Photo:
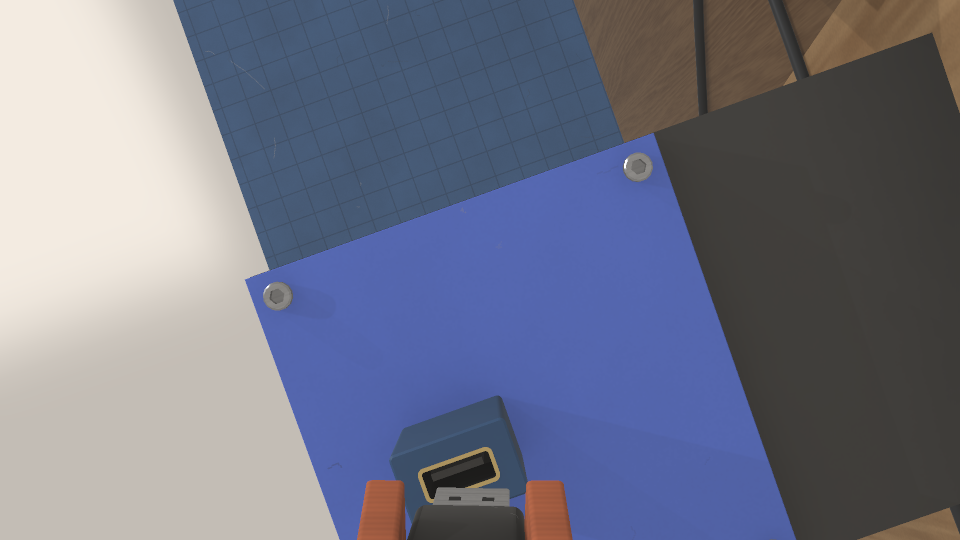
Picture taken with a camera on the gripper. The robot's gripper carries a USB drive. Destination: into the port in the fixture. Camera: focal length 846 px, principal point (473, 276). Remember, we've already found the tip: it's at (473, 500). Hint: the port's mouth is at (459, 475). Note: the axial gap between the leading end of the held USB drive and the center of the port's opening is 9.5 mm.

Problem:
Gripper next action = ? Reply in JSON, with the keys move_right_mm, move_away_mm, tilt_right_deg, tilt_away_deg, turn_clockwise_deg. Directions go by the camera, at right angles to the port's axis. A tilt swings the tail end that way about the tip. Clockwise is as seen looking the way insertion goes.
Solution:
{"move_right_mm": -2.7, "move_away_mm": -1.6, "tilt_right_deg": 2, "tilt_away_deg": -2, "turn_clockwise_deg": -20}
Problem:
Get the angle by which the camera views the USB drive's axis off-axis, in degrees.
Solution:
18.9
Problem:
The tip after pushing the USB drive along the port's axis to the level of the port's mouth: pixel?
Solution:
(473, 485)
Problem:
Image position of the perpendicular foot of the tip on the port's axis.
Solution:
(457, 490)
